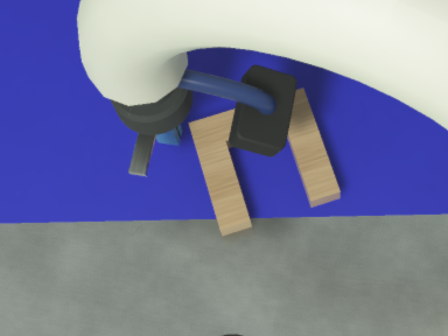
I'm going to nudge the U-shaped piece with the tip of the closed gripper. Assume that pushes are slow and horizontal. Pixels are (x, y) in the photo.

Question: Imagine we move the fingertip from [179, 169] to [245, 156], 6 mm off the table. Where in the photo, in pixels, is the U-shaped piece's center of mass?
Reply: [261, 152]

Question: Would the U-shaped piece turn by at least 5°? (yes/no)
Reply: no
